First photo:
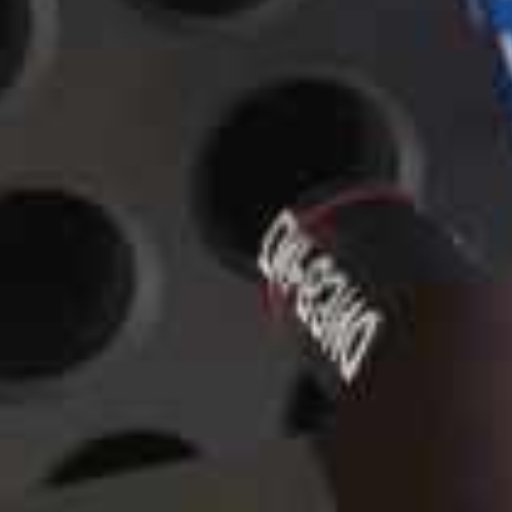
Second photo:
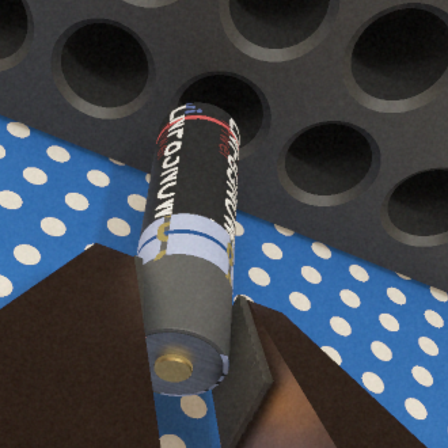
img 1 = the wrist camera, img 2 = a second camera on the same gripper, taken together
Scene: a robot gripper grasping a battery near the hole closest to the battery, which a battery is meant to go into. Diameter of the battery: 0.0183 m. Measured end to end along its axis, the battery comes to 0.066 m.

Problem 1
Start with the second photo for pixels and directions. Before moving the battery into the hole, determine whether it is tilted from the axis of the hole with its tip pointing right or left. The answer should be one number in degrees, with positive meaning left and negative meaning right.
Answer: 2
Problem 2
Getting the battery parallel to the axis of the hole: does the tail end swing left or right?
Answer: left
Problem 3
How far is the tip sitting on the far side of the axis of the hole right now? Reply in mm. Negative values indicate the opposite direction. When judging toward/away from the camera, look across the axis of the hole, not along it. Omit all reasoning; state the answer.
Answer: -2.2
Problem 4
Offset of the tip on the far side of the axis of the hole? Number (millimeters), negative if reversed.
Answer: -2.2
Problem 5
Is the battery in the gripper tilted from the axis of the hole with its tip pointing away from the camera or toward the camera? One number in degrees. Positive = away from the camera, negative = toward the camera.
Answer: -1
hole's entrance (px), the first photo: (309, 181)
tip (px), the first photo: (348, 264)
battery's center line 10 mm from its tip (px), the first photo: (379, 299)
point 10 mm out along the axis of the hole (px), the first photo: (337, 214)
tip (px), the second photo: (198, 138)
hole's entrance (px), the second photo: (218, 119)
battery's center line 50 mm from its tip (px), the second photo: (180, 299)
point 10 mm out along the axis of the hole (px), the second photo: (215, 143)
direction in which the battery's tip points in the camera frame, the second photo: [0.12, -0.76, 0.64]
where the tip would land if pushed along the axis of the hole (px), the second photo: (203, 109)
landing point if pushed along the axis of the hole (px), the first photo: (314, 221)
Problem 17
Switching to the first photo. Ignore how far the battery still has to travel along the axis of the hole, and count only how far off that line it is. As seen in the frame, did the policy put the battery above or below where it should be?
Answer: Below
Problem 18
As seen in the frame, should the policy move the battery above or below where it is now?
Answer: Above
